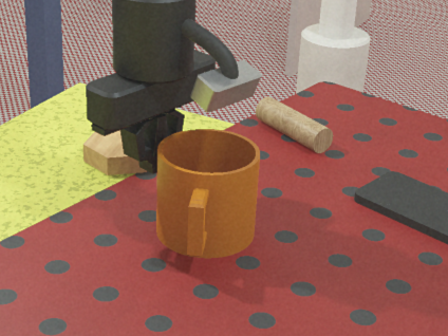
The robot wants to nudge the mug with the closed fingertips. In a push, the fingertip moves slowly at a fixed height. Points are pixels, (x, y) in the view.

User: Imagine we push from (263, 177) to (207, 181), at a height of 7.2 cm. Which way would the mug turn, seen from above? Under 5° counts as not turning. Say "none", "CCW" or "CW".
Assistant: CW
